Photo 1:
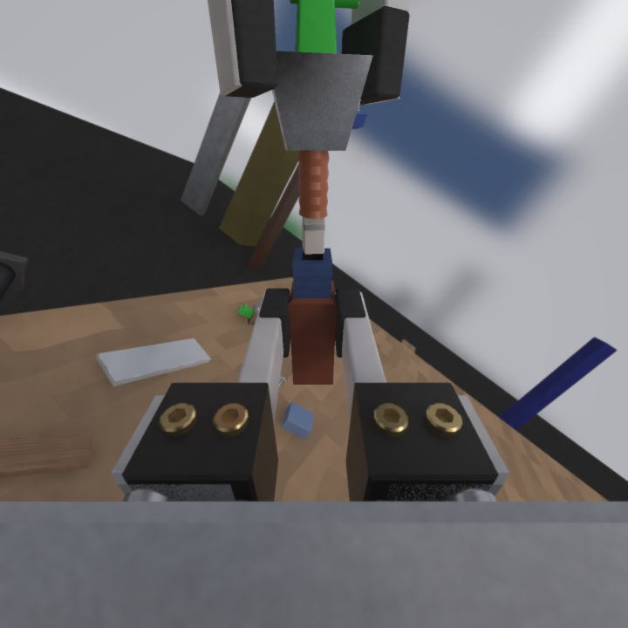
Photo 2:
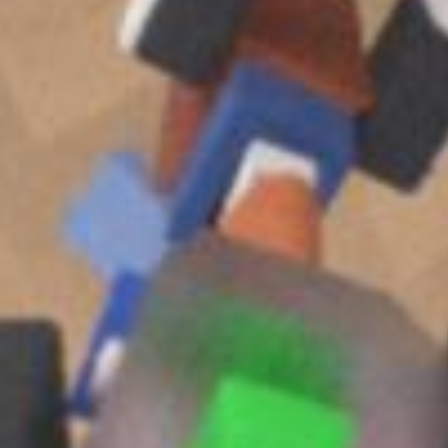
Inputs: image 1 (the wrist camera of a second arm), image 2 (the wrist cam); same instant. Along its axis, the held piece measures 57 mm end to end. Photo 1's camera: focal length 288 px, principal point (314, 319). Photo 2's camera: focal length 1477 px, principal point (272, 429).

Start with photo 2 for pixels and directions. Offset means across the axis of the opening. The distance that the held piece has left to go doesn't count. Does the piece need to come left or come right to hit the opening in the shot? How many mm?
Left, 0.7 mm
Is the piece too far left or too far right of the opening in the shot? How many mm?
Right, 0.7 mm
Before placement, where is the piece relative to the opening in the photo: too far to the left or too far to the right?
It's too far to the right.
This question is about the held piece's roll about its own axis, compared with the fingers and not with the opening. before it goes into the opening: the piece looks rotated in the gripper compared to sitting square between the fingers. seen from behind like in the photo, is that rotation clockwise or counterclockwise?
clockwise
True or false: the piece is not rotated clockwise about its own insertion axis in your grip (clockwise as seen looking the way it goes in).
False
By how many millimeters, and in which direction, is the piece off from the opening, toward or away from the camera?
1.5 mm toward the camera
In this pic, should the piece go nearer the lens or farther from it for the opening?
Farther
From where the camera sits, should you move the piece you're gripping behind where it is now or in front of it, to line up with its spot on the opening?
Behind
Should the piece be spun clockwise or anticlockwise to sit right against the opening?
clockwise
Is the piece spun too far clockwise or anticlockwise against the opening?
anticlockwise
